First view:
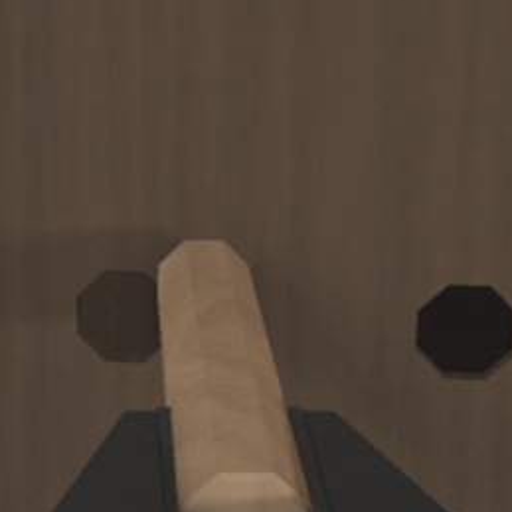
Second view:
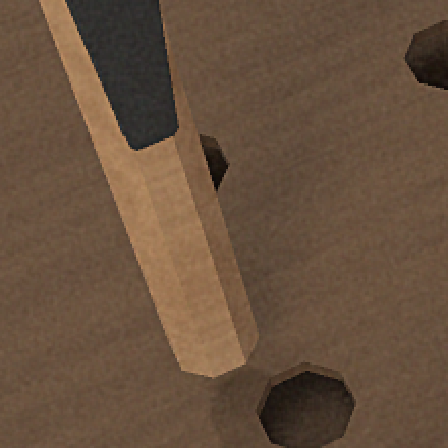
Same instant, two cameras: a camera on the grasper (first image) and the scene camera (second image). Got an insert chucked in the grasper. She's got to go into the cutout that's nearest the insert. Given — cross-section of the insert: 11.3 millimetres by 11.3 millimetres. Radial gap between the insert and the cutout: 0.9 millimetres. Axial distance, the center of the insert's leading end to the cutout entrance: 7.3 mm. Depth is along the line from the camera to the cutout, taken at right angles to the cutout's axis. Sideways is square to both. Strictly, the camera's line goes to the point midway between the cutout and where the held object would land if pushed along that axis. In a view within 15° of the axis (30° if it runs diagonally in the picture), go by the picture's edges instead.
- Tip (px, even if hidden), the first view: [202, 281]
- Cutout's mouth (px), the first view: [124, 317]
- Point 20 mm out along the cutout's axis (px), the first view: [101, 365]
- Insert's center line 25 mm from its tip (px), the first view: [213, 347]
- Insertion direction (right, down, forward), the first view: [0.15, -0.28, 0.95]
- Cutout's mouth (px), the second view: [305, 406]
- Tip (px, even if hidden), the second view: [215, 343]
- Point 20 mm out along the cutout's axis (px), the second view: [288, 340]
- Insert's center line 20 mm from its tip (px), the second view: [184, 252]
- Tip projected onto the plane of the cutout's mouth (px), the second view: [223, 367]
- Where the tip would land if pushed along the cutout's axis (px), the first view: [208, 266]
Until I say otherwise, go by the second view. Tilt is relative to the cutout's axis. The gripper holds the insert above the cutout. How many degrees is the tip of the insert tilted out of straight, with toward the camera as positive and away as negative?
+8°
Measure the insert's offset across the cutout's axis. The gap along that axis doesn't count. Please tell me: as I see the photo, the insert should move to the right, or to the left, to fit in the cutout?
To the right
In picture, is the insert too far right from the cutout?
No
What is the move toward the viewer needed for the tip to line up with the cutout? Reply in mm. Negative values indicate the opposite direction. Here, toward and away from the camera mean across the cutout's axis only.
+9.9
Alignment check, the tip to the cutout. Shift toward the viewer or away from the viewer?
Toward
